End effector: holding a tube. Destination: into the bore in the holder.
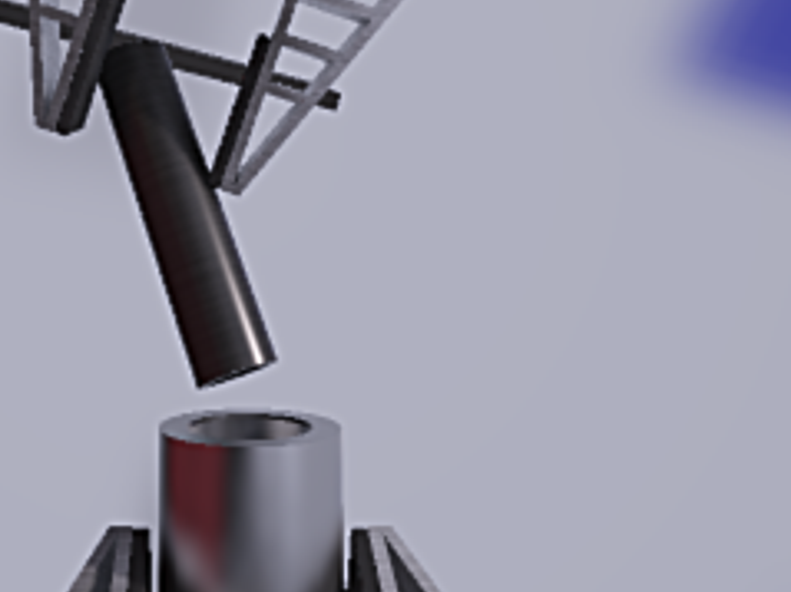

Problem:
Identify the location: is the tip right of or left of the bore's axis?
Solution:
left

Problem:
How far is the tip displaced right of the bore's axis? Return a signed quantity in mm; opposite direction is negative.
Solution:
-1.8

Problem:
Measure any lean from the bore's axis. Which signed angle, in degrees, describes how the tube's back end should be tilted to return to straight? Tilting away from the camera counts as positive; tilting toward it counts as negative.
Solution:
-13°

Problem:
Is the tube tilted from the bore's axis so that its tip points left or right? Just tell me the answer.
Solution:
right

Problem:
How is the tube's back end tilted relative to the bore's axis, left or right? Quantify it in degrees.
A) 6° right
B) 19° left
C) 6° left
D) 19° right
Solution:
B

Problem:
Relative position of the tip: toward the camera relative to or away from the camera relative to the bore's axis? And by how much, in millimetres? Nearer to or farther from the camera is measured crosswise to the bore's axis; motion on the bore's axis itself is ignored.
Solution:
Hard to tell from this view: somewhere between 6.0 mm away and 17.0 mm away. I'd look again from closer, or from another side.

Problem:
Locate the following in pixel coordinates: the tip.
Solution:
(237, 374)

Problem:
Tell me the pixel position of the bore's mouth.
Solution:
(249, 425)

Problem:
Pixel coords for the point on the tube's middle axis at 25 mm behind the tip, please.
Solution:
(188, 231)

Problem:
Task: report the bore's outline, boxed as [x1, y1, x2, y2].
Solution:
[191, 414, 309, 438]

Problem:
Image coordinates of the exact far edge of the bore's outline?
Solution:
(249, 414)

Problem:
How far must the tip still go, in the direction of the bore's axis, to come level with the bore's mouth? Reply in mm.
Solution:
5.2 mm

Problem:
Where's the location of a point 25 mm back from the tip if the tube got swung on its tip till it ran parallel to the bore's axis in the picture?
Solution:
(237, 218)

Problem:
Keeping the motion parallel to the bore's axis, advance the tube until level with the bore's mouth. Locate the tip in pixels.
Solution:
(237, 408)

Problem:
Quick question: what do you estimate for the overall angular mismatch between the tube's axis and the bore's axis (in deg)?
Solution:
23
